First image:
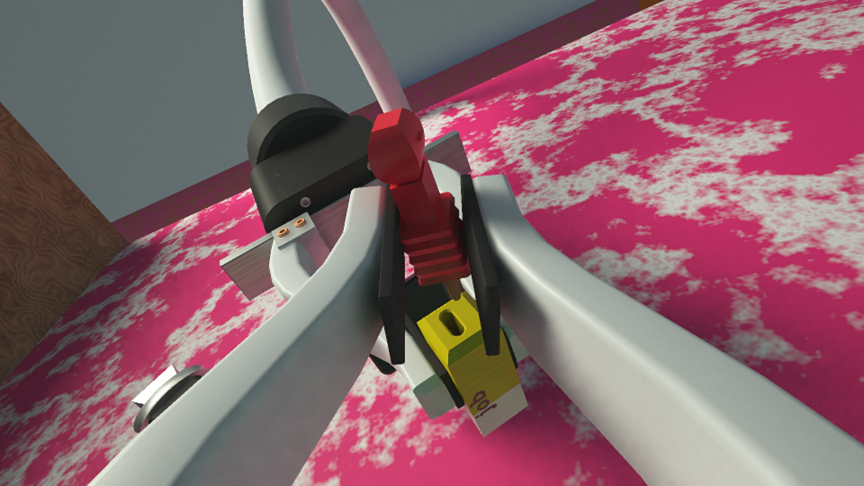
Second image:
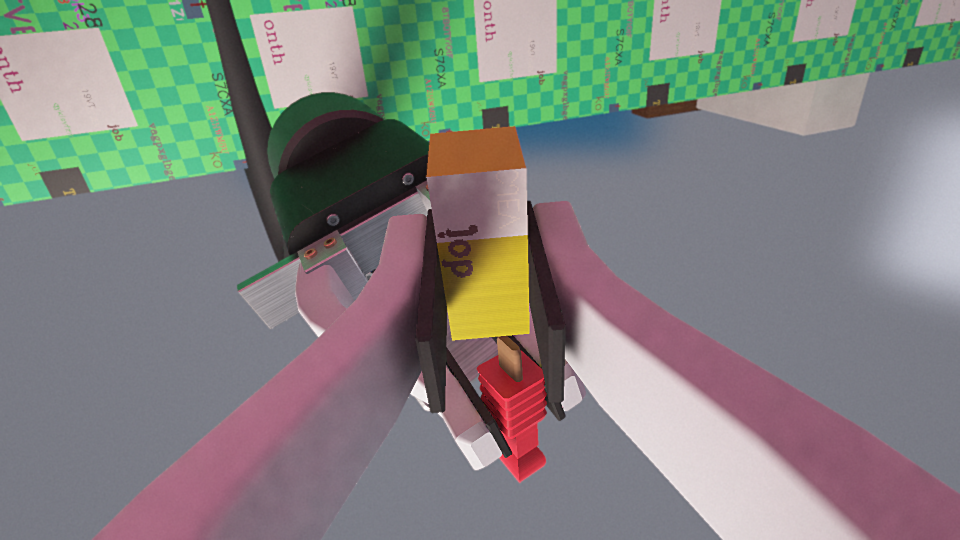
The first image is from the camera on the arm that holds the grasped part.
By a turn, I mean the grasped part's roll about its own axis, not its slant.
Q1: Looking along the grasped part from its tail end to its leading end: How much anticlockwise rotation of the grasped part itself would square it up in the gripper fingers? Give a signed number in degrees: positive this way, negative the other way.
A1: 7
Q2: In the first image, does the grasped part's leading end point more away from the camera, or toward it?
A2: Away
